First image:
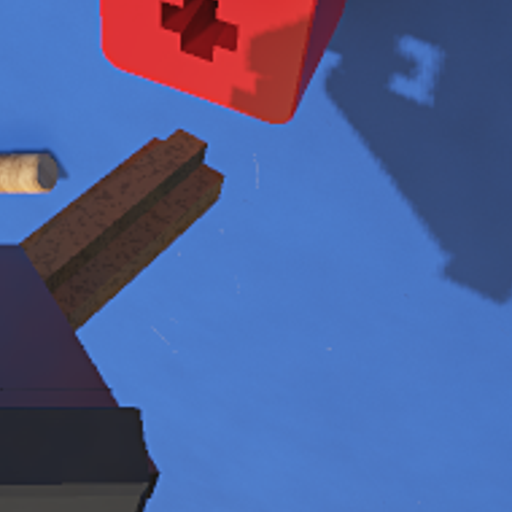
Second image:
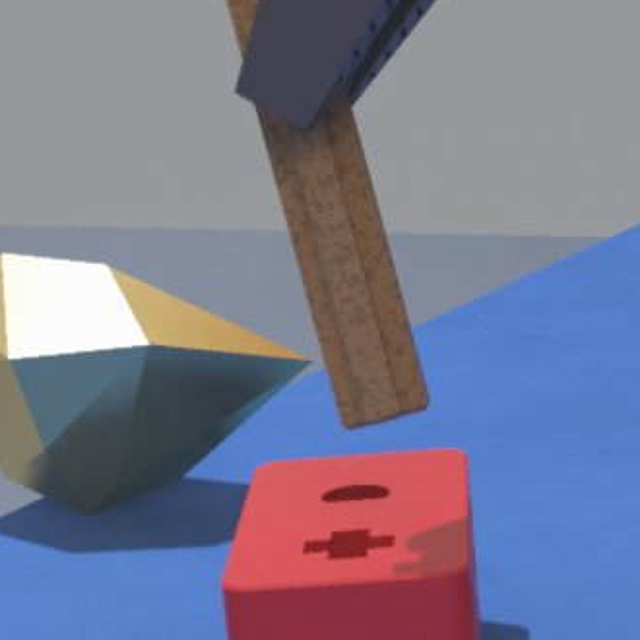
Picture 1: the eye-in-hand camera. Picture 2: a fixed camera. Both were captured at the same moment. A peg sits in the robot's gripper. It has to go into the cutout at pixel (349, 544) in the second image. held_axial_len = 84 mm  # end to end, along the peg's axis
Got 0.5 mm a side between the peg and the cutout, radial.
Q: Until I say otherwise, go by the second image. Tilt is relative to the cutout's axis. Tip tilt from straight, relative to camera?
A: 13° toward the camera.
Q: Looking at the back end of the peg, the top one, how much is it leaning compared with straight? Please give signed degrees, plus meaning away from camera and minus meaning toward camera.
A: +13°
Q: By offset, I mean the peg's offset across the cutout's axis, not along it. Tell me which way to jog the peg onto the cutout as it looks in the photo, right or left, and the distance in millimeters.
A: Left, 8 millimeters
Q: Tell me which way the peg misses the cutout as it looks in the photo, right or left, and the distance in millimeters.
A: Right, 8 millimeters
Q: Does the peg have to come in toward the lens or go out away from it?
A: out
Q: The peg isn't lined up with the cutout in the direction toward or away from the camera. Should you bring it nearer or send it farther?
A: Farther
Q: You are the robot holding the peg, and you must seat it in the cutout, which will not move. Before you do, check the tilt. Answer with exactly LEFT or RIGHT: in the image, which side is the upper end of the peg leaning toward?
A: LEFT
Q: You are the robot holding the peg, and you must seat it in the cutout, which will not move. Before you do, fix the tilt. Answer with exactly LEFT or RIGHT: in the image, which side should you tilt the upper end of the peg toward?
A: RIGHT
